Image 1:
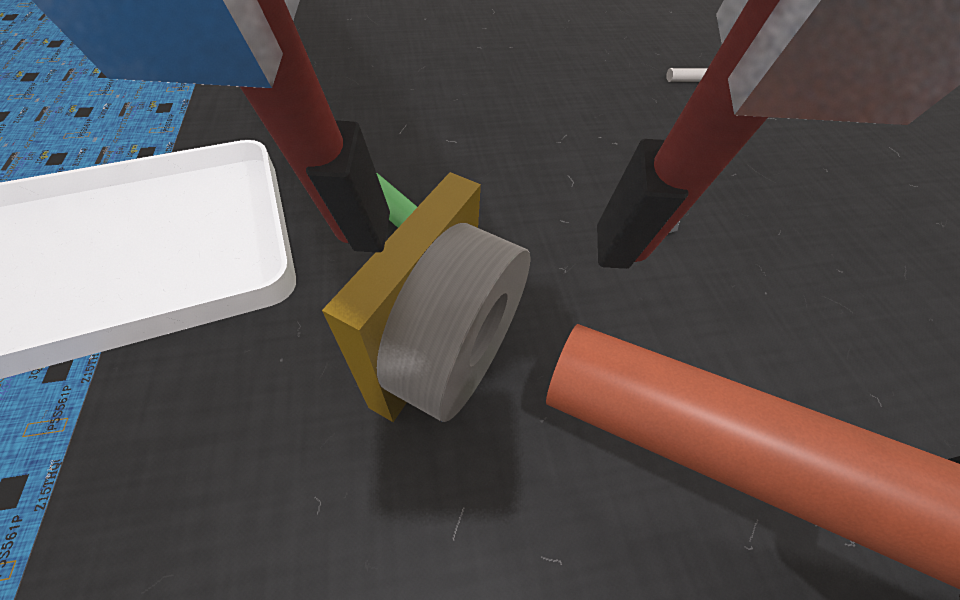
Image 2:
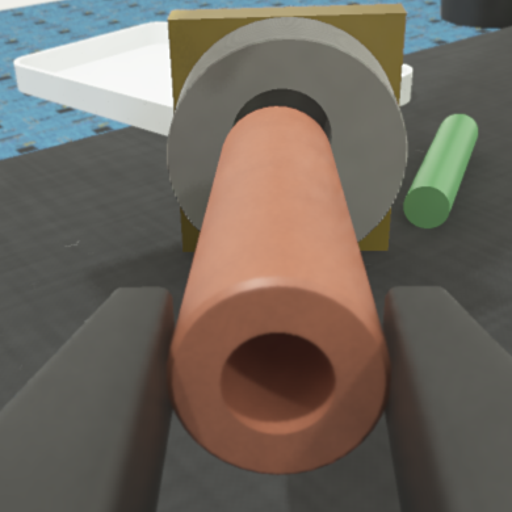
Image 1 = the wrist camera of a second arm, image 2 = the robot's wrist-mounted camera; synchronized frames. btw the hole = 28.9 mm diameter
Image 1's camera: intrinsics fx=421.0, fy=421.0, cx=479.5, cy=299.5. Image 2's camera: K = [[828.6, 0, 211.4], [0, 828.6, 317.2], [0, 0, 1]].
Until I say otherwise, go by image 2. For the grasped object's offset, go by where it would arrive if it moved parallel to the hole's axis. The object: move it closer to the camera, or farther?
Farther
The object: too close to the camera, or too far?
Too close
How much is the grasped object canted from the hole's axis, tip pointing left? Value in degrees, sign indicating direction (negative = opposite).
0.2
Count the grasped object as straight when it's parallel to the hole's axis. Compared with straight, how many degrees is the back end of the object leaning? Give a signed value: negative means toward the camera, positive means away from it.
-8.0°
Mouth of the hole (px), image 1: (489, 329)
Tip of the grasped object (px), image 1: (563, 364)
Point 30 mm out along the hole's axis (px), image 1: (566, 368)
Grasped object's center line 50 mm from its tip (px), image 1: (725, 430)
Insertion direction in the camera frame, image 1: [-0.88, -0.42, 0.23]
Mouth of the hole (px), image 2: (281, 138)
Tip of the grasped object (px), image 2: (276, 163)
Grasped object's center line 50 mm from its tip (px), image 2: (276, 222)
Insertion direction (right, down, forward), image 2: [0.07, -0.53, 0.84]
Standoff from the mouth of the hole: 28 mm
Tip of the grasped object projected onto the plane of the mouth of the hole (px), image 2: (276, 126)
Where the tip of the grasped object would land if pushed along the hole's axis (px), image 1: (488, 327)
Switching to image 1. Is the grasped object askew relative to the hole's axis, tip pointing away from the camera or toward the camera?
Away
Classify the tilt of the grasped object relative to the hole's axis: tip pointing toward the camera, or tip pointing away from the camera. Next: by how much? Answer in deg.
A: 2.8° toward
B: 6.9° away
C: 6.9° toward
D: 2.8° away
B
